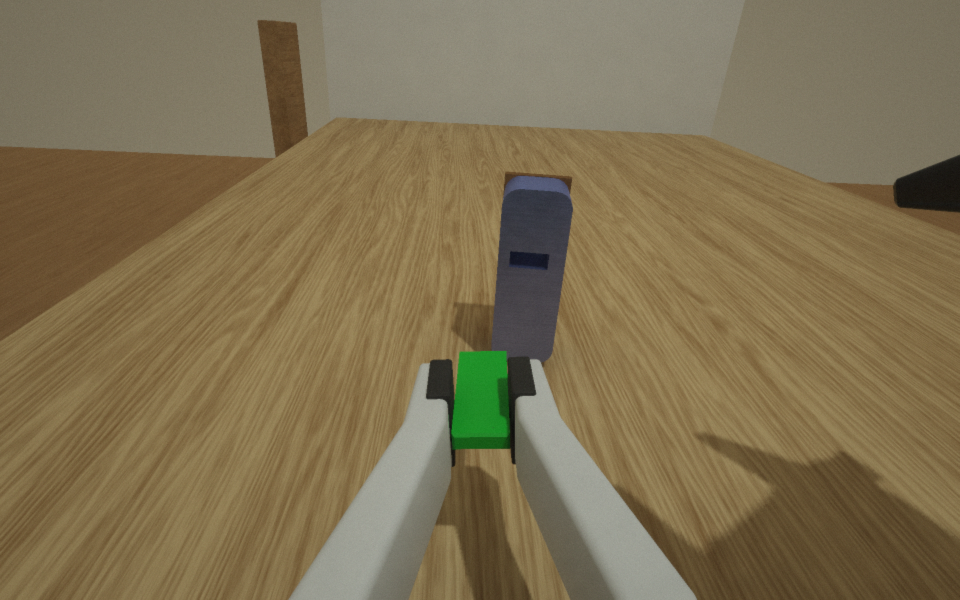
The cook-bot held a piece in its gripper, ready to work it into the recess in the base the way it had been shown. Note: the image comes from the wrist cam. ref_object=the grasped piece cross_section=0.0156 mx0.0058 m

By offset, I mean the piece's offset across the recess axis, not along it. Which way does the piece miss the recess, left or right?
left
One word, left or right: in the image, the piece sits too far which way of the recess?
left
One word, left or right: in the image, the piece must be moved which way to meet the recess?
right
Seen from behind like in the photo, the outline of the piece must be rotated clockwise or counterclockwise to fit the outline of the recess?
clockwise
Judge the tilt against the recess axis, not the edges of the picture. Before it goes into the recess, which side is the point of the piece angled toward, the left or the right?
It's angled toward the left.
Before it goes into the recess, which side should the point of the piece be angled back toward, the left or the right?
It should be angled back toward the right.
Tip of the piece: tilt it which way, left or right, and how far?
4° to the right
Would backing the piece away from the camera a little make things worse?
Yes
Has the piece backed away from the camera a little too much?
Yes
